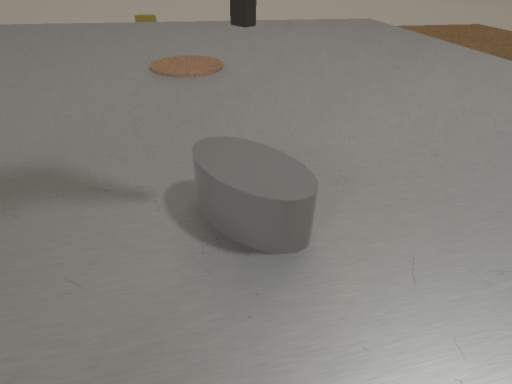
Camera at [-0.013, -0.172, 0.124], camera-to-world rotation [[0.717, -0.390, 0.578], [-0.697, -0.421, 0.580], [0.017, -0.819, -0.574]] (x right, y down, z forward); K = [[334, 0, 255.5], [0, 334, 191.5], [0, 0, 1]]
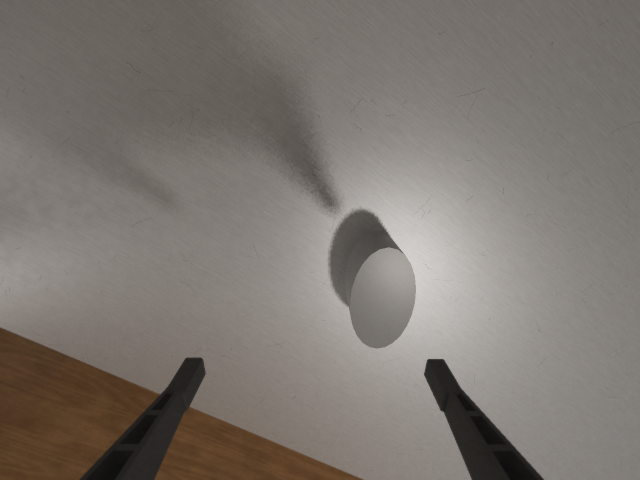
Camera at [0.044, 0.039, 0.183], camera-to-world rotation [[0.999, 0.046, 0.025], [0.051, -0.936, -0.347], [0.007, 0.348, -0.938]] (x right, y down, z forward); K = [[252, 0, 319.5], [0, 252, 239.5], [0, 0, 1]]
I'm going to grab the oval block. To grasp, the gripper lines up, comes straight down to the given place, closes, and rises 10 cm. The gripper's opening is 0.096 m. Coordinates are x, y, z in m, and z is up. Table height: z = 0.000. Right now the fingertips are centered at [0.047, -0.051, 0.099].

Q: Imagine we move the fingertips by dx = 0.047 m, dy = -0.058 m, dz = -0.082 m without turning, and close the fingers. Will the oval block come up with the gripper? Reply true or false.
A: false
